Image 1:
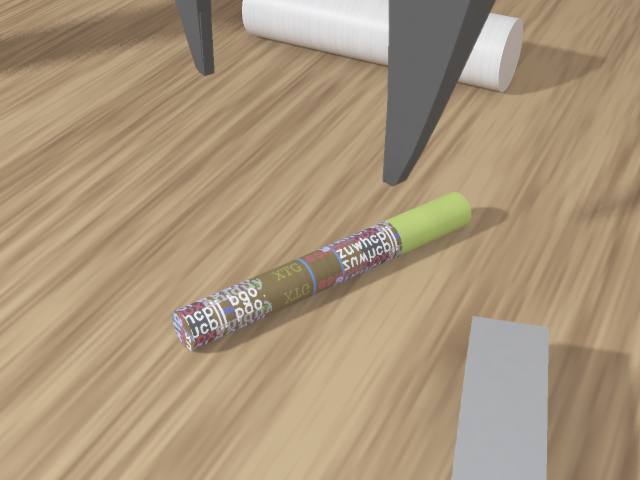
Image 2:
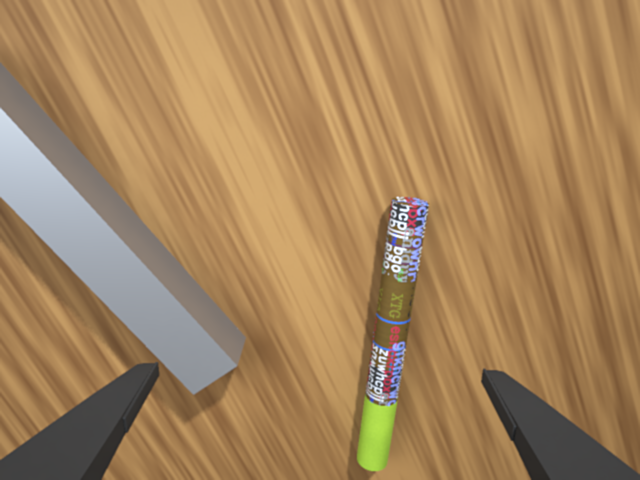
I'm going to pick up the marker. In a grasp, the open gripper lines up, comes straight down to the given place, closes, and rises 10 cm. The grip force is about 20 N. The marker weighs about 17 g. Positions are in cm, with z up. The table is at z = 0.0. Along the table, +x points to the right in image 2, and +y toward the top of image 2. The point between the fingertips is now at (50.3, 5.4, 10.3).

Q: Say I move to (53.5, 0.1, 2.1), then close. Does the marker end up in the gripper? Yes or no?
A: No
